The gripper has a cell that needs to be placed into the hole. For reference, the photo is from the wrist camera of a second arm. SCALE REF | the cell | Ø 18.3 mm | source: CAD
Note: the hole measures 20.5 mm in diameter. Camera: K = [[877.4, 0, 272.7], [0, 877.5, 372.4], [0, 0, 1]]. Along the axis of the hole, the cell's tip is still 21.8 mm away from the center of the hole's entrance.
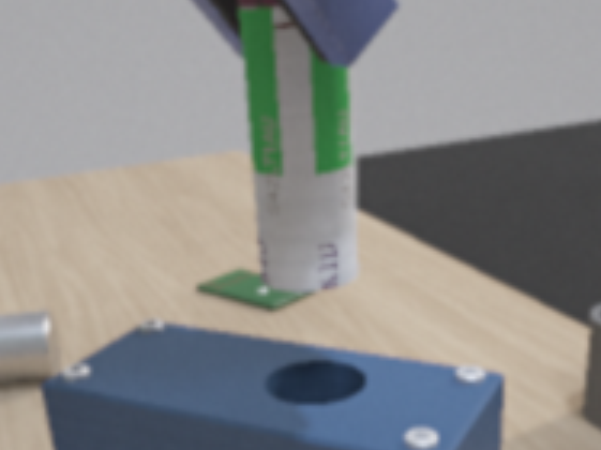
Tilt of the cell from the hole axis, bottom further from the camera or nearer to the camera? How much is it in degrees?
0°

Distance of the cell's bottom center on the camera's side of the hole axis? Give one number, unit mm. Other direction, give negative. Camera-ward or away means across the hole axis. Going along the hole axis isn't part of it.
-0.3

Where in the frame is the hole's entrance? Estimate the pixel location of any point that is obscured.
(315, 381)

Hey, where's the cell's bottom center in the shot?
(309, 276)

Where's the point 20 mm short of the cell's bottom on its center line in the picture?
(303, 170)

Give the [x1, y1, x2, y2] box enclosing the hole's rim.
[264, 360, 367, 405]

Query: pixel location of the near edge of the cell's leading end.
(310, 293)

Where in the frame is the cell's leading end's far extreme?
(308, 261)

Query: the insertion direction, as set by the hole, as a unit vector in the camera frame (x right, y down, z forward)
[0.07, 0.90, 0.43]

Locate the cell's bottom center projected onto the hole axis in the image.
(309, 277)

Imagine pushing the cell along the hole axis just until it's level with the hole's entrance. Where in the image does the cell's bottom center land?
(314, 380)
